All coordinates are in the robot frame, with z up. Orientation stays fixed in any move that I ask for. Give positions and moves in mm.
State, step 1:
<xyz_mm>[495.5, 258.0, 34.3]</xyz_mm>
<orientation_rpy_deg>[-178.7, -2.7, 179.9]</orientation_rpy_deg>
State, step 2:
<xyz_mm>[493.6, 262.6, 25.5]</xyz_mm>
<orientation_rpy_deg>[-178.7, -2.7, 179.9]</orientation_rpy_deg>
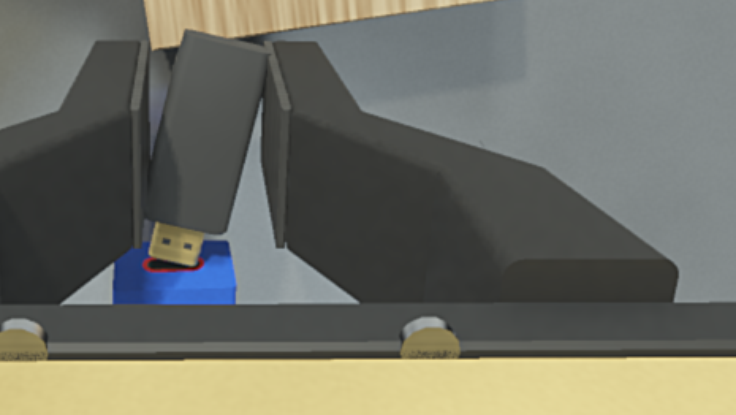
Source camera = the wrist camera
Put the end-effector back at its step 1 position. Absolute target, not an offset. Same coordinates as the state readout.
[495.5, 258.0, 34.3]
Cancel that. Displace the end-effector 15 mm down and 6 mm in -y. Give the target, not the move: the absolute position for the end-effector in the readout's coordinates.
[493.6, 256.6, 10.5]
